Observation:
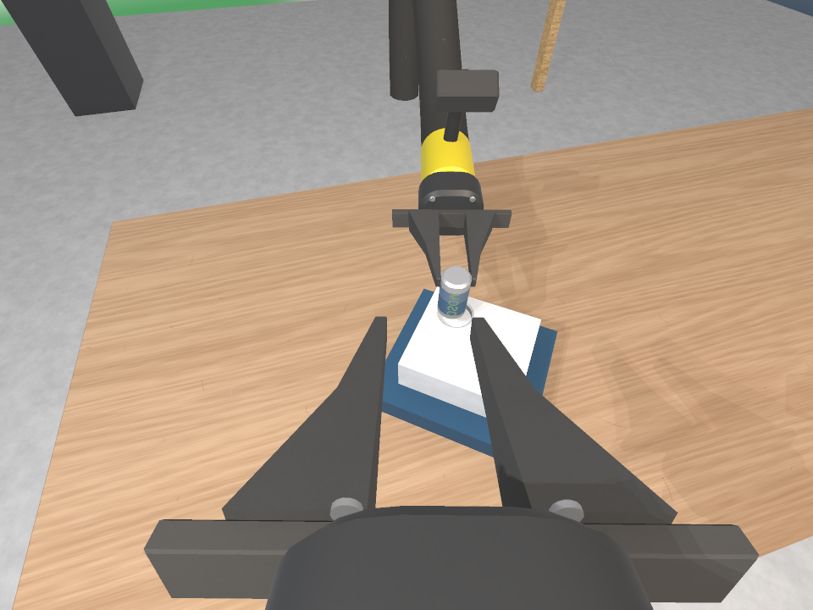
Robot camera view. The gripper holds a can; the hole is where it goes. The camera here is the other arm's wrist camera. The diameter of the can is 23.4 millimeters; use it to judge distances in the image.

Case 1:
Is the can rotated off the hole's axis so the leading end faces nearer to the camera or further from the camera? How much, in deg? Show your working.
If it were straight, the can would be seen about 39° from end-on
It's seen about 38° from end-on
Its top leans 39 - 38 = 1° nearer to the camera, so its leading end points further from the camera
Answer: further, 1°
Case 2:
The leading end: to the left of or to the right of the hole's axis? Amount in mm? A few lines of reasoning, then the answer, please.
Leading end at [451, 309], hole at [455, 312]
Gap along the axis ≈ 5.4 mm
Pushed straight in, it lands at [450, 313]
Its miss has a component of 4.5 px to the left
Scale that way ≈ 1.19 px/mm
Offset = 4.5 / 1.19 = 3.8 mm
Answer: left, 3.8 mm
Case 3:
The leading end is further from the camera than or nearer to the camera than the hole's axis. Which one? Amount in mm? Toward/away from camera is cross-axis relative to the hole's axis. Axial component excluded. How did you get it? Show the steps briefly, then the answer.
Leading end at [451, 309], hole at [455, 312]
Gap along the axis ≈ 5.4 mm
Pushed straight in, it lands at [450, 313]
Its miss has a component of 1.3 px nearer to the camera
Scale that way ≈ 0.93 px/mm
Offset = 1.3 / 0.93 = 1.4 mm
Answer: nearer, 1.4 mm
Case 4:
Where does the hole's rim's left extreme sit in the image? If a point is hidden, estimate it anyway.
[438, 310]
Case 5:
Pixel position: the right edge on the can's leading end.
[462, 311]
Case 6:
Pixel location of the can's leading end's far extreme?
[452, 300]
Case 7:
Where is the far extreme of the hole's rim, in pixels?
[457, 299]
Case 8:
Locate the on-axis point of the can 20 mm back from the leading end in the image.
[453, 293]
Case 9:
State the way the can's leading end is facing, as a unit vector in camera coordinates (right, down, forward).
[-0.02, 0.62, 0.78]
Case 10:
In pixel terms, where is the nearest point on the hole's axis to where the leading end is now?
[455, 308]
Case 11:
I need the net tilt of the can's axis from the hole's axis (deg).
1°
